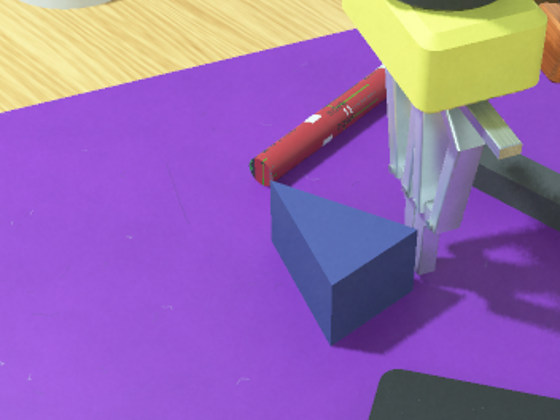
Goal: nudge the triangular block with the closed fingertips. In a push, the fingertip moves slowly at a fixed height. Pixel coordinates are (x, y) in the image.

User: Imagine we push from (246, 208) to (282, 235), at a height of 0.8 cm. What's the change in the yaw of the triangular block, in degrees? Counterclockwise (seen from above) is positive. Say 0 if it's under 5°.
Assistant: 0

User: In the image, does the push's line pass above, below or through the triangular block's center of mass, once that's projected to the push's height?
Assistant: Through it

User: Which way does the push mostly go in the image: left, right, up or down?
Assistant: right
